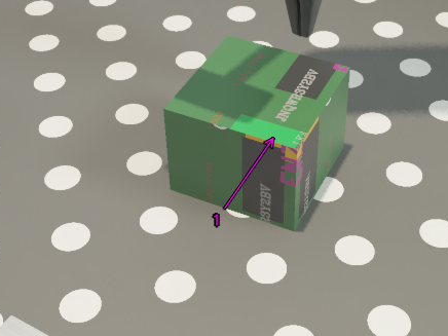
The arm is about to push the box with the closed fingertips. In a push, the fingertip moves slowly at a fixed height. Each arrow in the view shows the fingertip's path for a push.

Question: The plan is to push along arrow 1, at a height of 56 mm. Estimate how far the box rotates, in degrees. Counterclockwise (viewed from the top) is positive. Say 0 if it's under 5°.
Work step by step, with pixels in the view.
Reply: The push goes from [224, 208] to [272, 138].
In the view, it goes mostly up.
The center of mass is at [259, 129]. Projected to the push's height, it's at [259, 100].
The push's line passes right of the center of mass.
Pushing up, right of the center of mass, turns it counterclockwise.
Answer: 8
